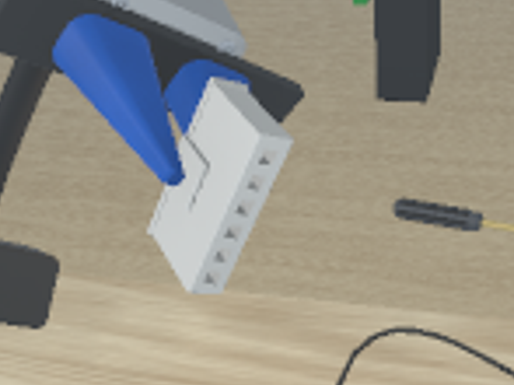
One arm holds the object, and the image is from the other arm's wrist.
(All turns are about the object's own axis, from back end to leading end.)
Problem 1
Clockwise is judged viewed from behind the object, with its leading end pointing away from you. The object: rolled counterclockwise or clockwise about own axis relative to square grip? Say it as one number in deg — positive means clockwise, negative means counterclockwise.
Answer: 9
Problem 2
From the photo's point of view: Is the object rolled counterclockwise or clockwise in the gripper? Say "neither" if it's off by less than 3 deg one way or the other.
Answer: Counterclockwise
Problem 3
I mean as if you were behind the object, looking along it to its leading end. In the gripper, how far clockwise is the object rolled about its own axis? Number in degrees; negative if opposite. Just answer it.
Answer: 9
